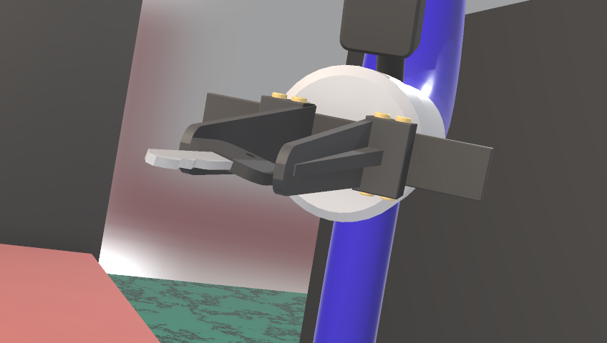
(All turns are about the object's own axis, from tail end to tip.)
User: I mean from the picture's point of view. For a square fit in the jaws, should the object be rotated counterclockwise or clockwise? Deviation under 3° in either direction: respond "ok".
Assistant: counterclockwise
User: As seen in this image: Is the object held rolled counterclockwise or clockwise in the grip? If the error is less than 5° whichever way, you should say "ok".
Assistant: clockwise
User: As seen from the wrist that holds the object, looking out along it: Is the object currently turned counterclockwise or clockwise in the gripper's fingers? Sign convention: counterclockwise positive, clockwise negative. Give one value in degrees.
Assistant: 12
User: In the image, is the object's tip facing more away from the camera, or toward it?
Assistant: toward
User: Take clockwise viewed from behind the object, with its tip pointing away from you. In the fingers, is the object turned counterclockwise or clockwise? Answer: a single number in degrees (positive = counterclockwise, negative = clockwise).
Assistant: 12
